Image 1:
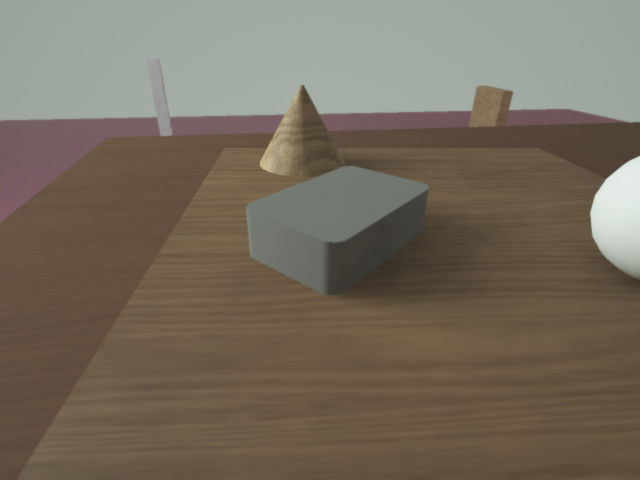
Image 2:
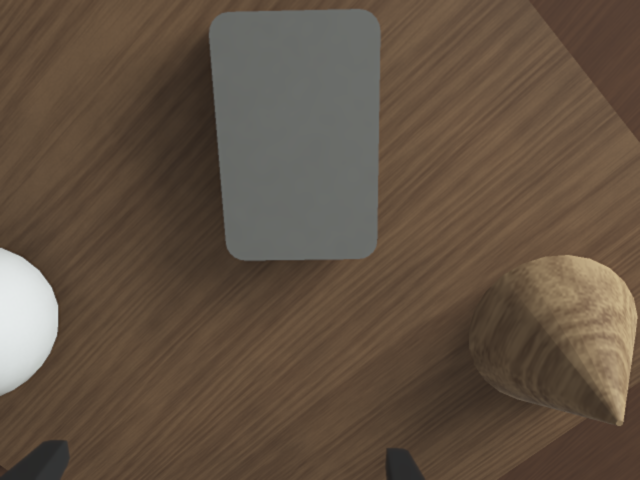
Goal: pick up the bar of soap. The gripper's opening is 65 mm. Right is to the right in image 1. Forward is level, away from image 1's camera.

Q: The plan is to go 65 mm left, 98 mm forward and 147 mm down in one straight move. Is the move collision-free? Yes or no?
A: No
